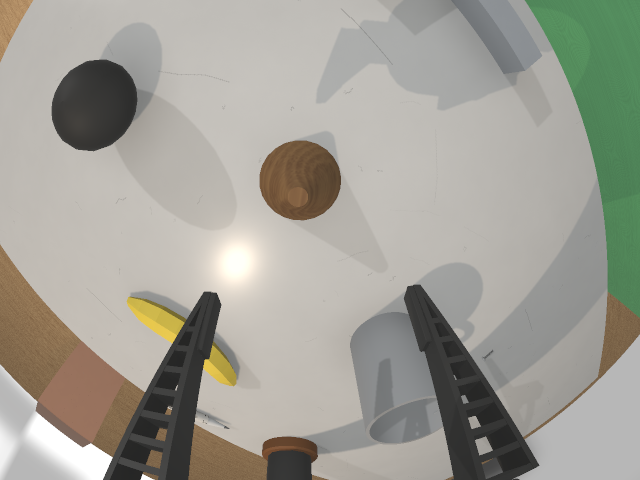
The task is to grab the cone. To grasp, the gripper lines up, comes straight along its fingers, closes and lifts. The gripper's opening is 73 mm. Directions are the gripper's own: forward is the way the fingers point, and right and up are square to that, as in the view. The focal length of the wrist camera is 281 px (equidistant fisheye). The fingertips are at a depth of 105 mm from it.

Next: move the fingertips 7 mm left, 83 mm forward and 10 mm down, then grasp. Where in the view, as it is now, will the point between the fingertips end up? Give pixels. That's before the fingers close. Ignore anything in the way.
(298, 205)

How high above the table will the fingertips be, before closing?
39 mm

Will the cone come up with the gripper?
No

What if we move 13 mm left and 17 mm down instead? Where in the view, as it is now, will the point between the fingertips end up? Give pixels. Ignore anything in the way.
(283, 323)

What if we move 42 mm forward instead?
(310, 231)

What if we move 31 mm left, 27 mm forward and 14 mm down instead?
(248, 275)

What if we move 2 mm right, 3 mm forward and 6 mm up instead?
(317, 281)

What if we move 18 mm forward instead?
(311, 264)

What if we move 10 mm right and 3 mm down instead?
(338, 300)

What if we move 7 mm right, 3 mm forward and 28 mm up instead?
(330, 233)

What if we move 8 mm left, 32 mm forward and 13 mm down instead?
(295, 265)
